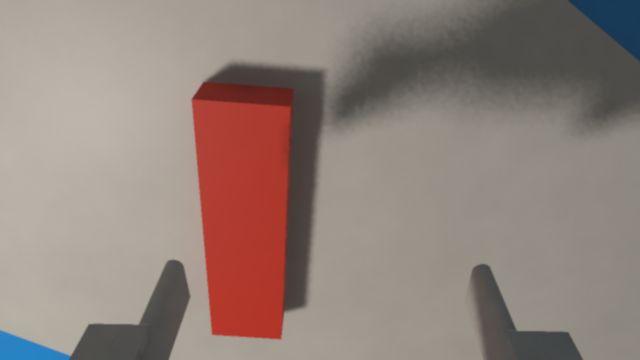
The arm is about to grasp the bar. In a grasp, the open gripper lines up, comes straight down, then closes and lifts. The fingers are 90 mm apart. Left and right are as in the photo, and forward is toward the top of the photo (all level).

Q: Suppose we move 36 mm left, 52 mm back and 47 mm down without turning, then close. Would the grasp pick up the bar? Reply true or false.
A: false

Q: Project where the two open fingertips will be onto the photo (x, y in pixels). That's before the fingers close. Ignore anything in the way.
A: (155, 285) and (345, 288)

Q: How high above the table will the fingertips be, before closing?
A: 22 mm
